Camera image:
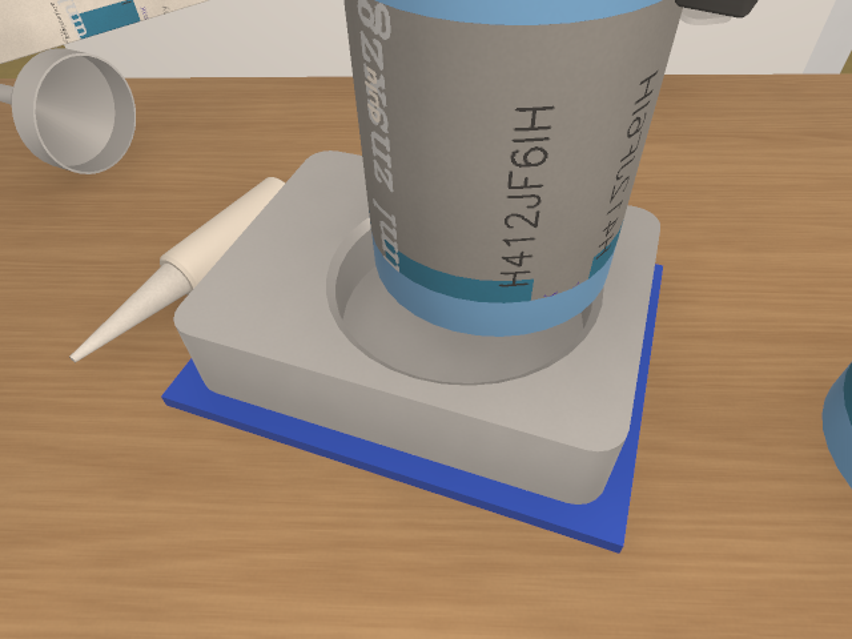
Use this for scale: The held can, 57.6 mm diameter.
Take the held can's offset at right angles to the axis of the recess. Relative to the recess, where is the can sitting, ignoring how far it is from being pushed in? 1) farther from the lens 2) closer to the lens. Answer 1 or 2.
1
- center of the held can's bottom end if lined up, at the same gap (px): (463,273)
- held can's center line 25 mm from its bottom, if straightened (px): (496,168)
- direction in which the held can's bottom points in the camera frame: [0.02, 0.67, 0.74]
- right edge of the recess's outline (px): (594,279)
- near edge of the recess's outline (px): (455,377)
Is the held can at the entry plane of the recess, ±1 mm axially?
yes
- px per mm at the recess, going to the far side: 2.8
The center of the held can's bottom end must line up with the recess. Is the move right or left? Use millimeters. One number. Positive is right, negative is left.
-6
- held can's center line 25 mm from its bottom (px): (496,168)
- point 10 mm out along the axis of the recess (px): (464,242)
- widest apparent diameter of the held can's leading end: 216 px
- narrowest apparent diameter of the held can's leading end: 143 px
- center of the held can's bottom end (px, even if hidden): (490,254)
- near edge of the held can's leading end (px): (487,335)
